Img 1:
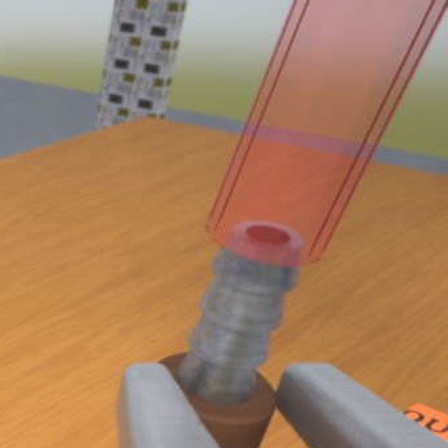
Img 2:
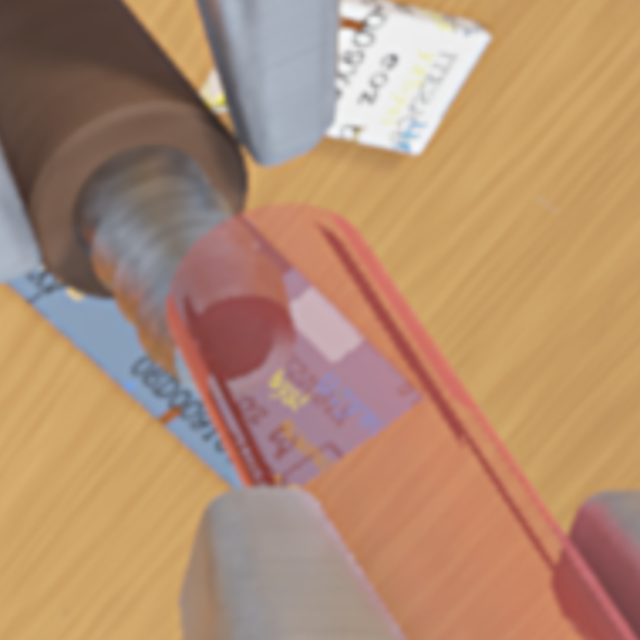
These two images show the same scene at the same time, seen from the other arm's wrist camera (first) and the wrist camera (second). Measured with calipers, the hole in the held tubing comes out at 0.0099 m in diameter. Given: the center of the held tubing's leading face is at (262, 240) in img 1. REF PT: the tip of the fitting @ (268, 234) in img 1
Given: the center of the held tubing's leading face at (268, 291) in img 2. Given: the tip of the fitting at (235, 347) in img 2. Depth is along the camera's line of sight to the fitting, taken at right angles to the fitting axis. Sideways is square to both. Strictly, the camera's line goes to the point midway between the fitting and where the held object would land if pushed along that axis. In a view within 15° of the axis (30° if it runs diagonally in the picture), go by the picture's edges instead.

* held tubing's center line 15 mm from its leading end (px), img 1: (323, 103)
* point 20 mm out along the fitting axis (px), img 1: (334, 50)
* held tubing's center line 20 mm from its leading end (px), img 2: (365, 462)
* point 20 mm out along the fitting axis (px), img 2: (351, 518)
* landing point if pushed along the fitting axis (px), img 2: (261, 282)
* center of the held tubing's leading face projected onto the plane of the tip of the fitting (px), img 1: (258, 249)
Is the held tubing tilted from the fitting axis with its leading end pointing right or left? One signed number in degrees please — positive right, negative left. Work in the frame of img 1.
-3.8
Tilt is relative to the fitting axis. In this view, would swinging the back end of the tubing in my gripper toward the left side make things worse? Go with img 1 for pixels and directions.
No
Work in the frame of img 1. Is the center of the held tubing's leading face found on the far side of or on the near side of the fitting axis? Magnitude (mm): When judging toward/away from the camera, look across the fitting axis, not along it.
near side, 5 mm
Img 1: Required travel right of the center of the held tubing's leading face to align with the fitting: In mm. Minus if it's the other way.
0
